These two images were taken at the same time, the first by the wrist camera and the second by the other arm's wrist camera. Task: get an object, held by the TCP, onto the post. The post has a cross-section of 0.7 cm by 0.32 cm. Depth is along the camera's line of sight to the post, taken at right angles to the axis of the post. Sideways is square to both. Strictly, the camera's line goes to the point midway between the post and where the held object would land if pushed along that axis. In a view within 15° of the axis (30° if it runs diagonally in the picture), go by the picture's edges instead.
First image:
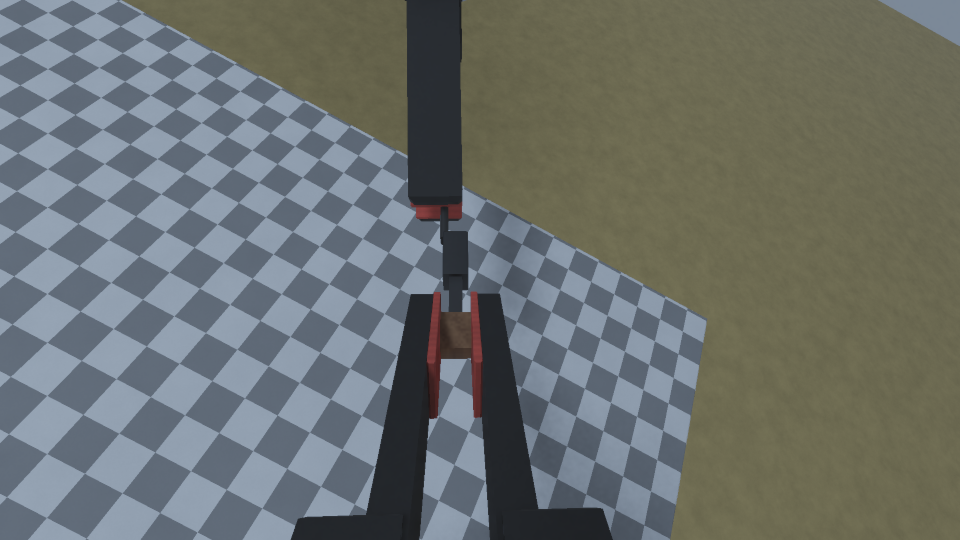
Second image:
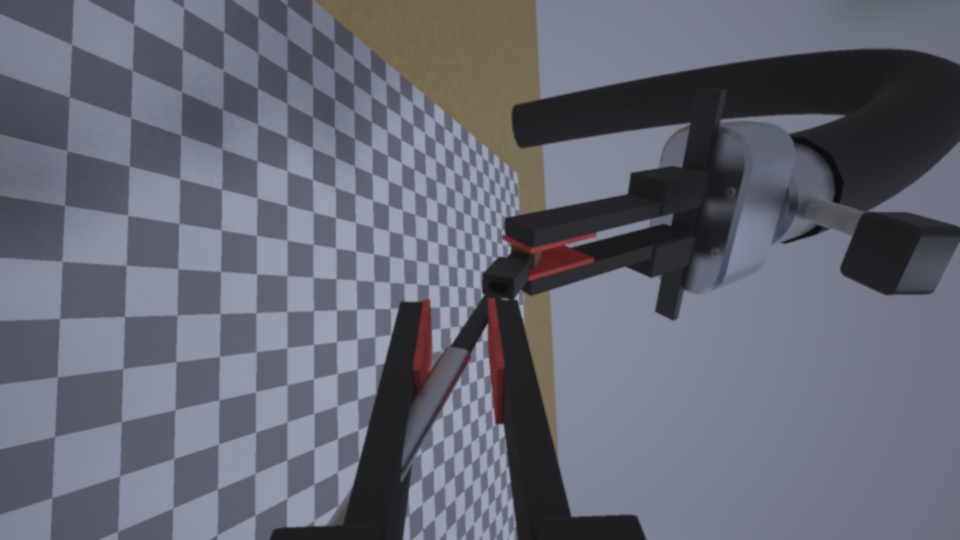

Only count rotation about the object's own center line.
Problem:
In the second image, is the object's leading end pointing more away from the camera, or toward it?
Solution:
toward
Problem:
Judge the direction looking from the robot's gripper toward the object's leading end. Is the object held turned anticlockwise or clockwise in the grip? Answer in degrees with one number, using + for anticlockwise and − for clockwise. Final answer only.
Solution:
0
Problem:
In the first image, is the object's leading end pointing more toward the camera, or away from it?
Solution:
away
